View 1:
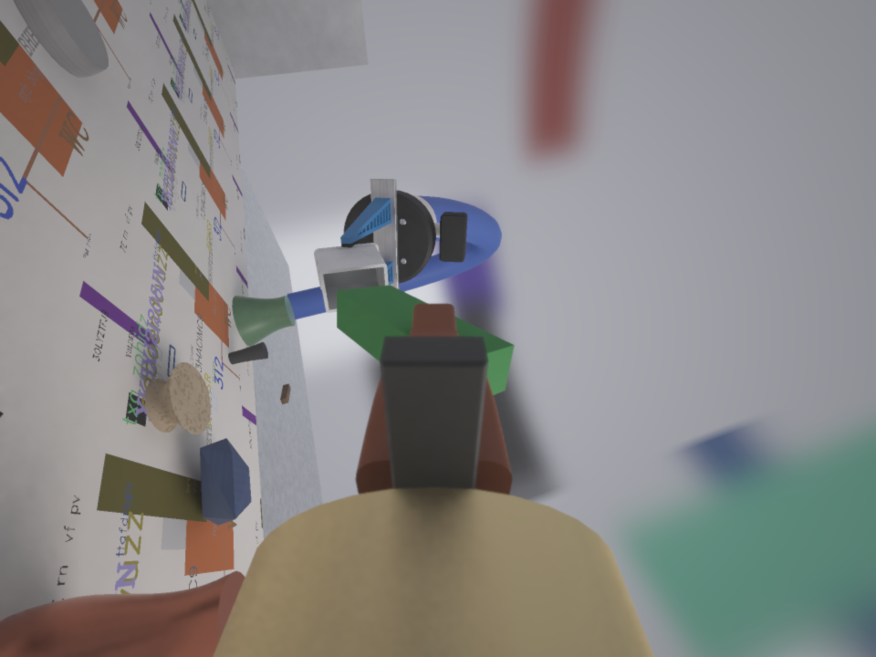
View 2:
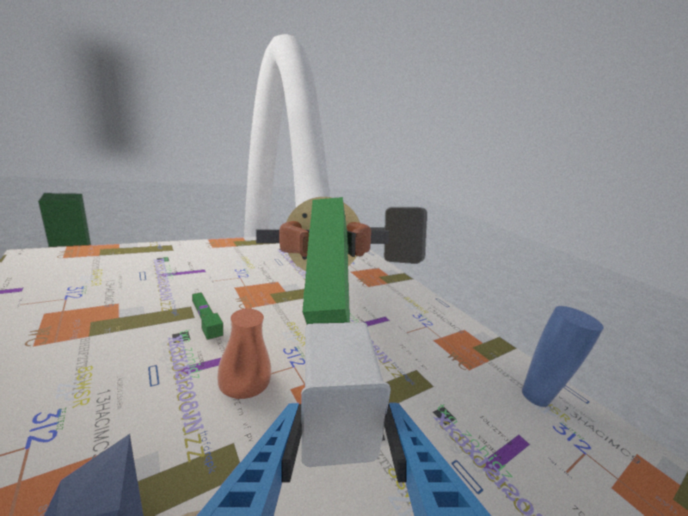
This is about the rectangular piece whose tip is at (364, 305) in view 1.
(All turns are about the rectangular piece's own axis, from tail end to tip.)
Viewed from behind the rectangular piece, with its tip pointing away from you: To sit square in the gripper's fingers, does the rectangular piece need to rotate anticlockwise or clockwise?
anticlockwise

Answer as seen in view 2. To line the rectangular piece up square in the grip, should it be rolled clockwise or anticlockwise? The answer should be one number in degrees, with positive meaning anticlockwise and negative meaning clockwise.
-11

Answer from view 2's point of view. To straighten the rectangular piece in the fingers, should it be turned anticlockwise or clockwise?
clockwise
